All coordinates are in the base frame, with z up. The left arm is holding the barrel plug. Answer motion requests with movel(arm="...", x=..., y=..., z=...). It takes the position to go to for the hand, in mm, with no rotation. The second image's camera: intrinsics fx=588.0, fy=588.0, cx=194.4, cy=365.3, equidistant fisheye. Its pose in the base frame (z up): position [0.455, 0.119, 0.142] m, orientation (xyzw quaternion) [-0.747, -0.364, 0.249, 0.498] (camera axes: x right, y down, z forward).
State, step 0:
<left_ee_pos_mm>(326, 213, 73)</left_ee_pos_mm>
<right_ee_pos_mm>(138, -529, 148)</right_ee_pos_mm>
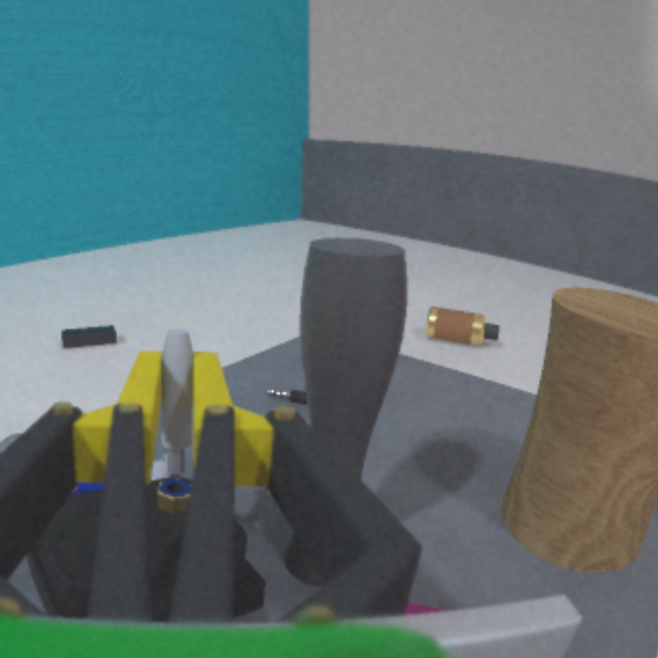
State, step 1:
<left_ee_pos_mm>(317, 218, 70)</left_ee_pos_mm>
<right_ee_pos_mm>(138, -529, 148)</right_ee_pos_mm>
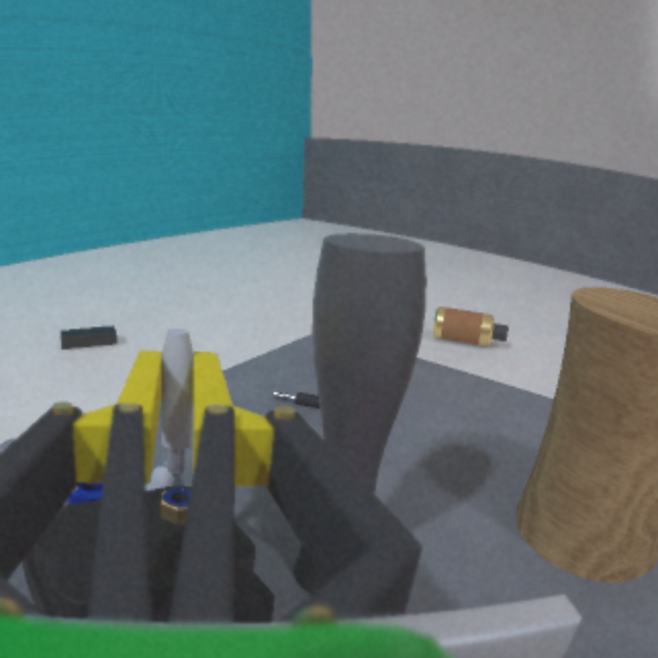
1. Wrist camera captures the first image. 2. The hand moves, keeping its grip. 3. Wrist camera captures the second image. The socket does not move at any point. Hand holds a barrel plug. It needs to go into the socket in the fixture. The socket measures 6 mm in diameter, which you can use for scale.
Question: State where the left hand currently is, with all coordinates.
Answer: (317, 218, 70)
